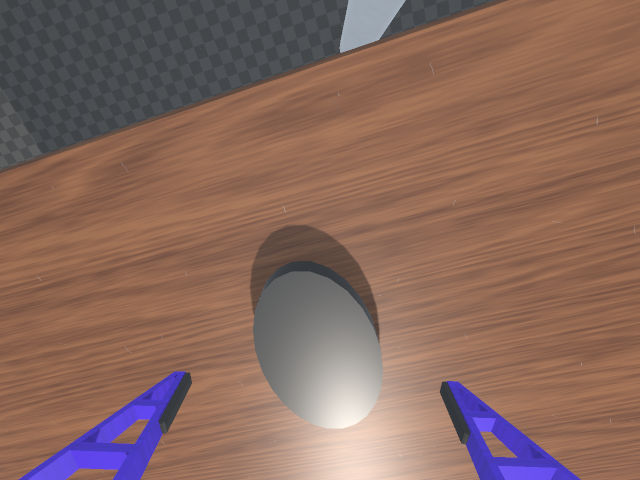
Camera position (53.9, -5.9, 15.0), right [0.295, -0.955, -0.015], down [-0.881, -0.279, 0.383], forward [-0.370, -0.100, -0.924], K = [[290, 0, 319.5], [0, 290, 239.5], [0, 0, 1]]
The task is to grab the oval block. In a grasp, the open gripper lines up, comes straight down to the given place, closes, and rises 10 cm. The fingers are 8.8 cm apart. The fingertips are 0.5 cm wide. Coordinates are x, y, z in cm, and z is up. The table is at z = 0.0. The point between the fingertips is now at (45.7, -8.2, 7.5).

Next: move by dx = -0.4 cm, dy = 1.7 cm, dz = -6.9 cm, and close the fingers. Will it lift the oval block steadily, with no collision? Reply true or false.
false

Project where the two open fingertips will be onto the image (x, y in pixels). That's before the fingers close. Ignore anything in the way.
(211, 277) and (365, 282)

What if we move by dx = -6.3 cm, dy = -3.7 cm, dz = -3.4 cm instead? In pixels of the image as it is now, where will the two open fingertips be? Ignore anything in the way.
(269, 422) and (427, 428)

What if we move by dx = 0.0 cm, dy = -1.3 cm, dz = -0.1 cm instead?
(229, 383) and (472, 392)

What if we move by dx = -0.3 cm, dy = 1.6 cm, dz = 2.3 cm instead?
(99, 439) and (414, 451)
